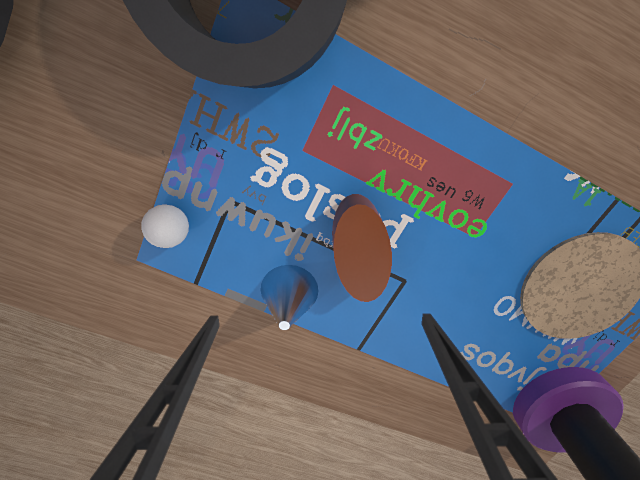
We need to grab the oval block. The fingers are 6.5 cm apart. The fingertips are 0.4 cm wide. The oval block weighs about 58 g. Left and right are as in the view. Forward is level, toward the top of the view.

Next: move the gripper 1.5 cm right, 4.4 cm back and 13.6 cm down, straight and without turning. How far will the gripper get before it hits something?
About 13.6 cm

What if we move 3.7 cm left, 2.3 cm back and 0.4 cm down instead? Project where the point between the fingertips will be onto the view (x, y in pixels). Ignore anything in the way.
(217, 366)

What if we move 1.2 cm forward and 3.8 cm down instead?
(319, 240)

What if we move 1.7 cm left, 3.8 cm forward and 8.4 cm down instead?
(285, 157)

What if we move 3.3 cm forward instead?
(320, 223)

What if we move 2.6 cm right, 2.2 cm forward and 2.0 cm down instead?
(393, 231)

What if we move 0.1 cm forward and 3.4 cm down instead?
(320, 268)

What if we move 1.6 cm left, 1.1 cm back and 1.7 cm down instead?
(278, 316)

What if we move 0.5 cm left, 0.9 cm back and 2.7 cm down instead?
(307, 298)
